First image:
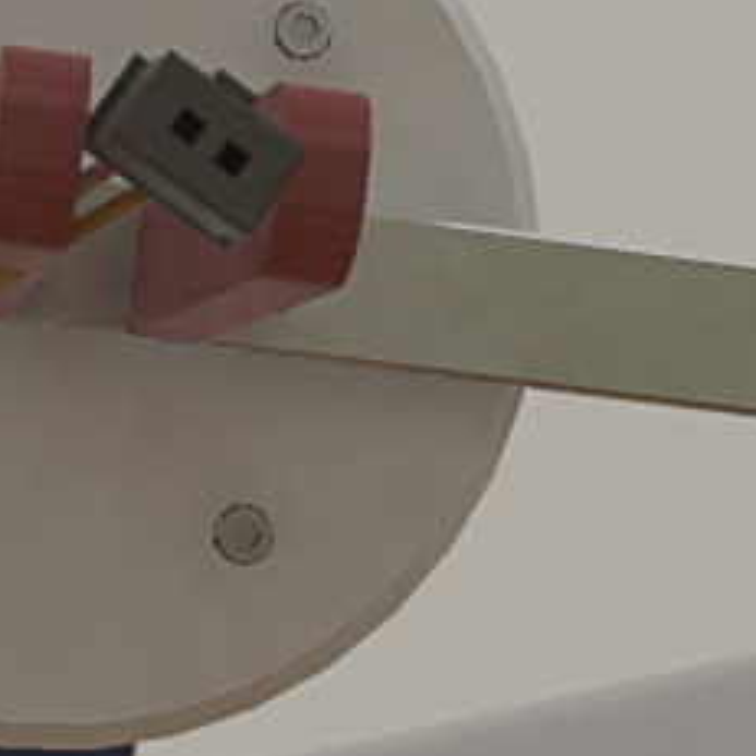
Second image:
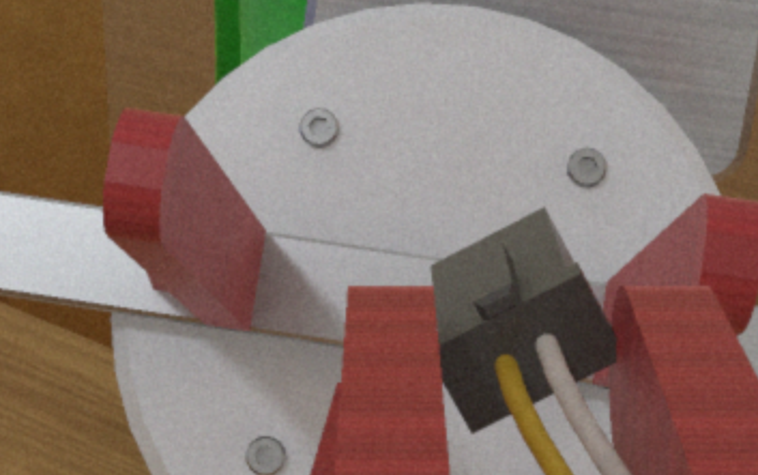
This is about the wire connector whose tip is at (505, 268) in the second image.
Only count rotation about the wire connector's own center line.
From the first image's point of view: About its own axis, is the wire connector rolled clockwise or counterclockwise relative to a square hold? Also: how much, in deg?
clockwise, 28°
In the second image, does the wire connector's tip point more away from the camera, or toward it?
away
